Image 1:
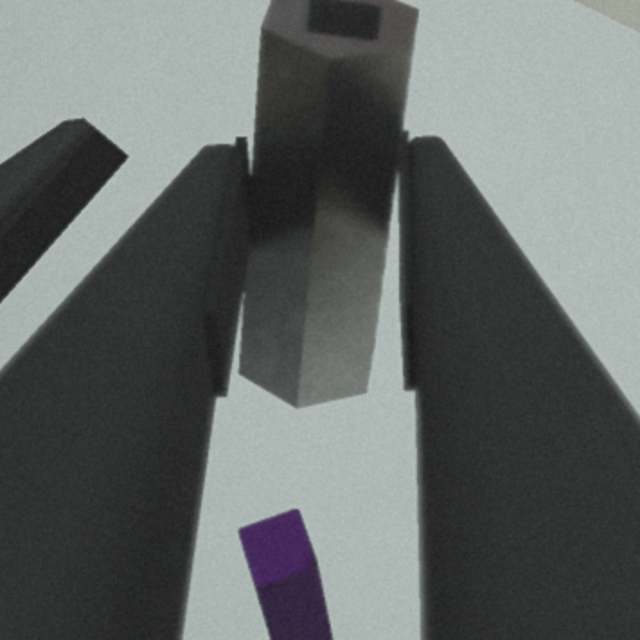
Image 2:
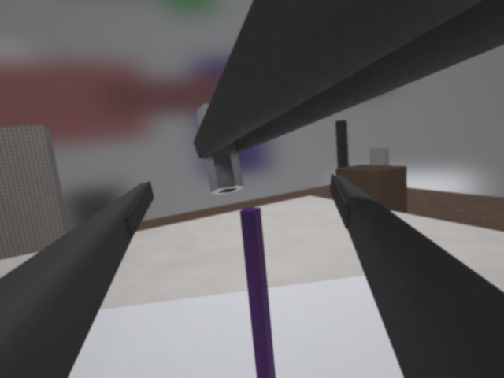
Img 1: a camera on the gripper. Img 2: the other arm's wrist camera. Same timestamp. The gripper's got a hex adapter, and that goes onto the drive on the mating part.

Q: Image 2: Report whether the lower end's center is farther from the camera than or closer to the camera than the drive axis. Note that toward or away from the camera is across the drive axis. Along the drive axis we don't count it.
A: Farther

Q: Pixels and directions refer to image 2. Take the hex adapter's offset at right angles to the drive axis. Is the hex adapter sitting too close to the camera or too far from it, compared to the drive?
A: Too far

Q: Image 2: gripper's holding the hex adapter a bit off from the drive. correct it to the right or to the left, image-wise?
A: to the right

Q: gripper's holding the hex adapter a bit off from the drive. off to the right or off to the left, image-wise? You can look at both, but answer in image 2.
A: to the left

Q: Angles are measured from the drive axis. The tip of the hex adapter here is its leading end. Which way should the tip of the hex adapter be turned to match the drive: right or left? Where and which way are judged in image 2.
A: Left

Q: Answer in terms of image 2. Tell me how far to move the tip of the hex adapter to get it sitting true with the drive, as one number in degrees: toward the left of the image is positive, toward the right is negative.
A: 5°

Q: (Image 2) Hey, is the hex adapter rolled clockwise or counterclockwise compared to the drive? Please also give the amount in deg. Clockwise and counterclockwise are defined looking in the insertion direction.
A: 26° clockwise

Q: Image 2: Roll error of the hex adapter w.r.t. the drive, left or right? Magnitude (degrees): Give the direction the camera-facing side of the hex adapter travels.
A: 26° left

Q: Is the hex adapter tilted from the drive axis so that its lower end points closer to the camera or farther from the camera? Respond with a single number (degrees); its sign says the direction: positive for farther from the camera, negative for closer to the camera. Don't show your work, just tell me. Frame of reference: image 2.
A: -20

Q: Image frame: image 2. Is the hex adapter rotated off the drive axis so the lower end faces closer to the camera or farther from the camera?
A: Closer
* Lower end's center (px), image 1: (307, 361)
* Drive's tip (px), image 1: (277, 546)
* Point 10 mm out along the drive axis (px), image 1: (266, 502)
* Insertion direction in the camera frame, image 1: [0.05, 0.60, 0.80]
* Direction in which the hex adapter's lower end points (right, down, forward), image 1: [-0.10, 0.83, 0.55]
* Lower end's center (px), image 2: (227, 190)
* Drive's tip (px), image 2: (250, 209)
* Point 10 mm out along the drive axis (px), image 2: (247, 184)
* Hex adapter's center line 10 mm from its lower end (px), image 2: (223, 168)
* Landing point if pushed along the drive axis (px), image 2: (229, 203)
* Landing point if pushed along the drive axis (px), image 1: (312, 390)

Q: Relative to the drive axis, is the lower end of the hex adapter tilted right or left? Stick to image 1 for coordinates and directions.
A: Left

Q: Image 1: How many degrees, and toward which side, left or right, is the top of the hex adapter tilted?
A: 12 degrees, right

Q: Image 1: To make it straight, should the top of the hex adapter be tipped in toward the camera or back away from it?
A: It should be tipped 17 degrees in toward the camera.
